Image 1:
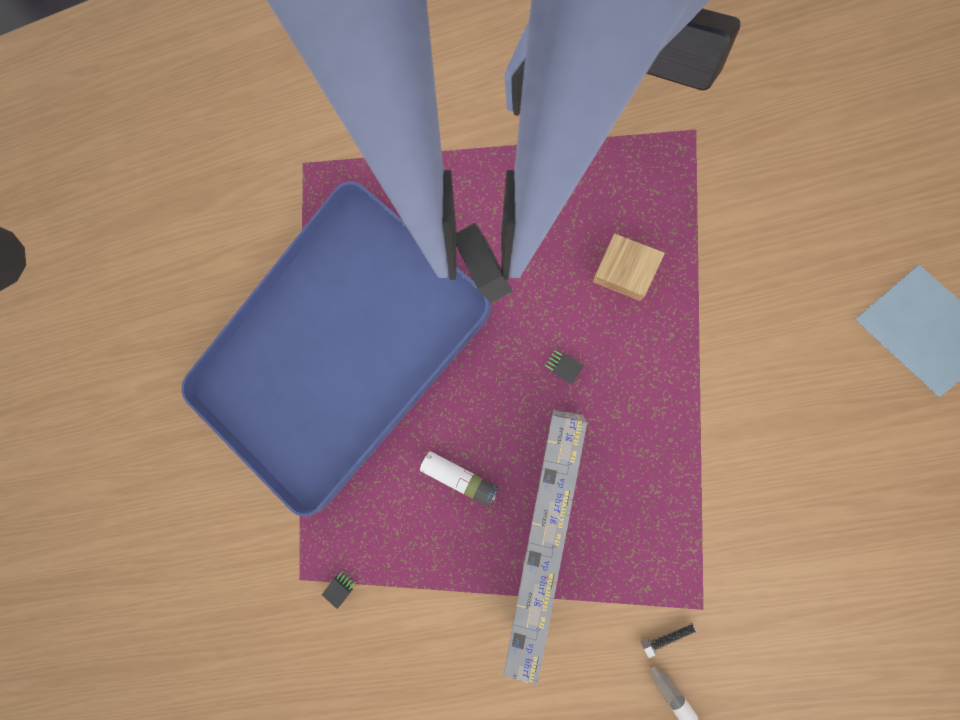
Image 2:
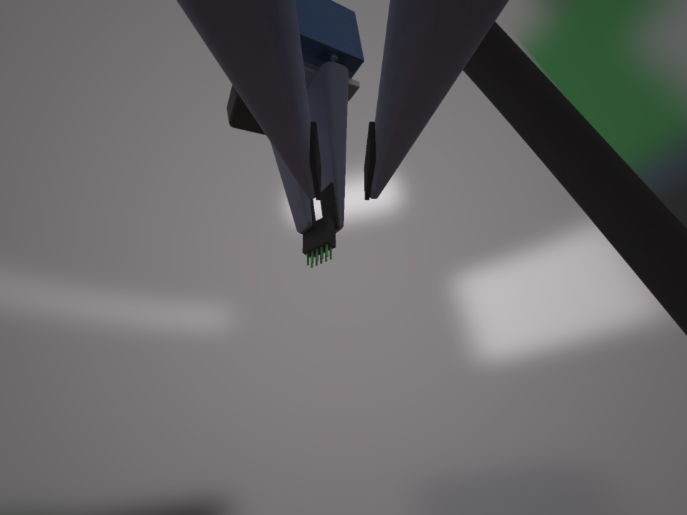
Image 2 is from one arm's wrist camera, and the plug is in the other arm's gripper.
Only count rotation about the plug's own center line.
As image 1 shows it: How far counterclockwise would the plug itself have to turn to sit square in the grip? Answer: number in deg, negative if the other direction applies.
-25.9
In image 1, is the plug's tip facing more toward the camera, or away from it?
away
